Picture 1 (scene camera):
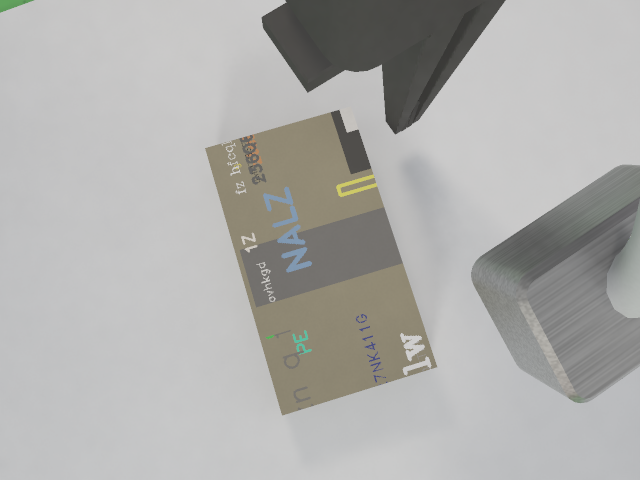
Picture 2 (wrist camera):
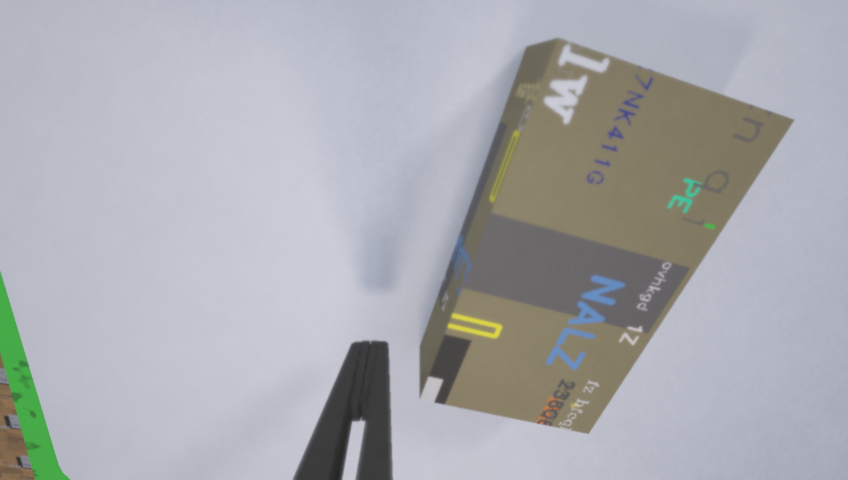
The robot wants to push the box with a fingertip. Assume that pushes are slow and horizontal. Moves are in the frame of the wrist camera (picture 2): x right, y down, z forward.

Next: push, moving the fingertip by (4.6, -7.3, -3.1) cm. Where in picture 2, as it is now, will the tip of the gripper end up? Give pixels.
(580, 24)

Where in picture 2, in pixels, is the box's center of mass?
(560, 261)

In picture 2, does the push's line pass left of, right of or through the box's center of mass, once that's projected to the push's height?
Left of it

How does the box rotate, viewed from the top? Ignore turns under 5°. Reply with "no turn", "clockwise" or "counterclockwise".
clockwise
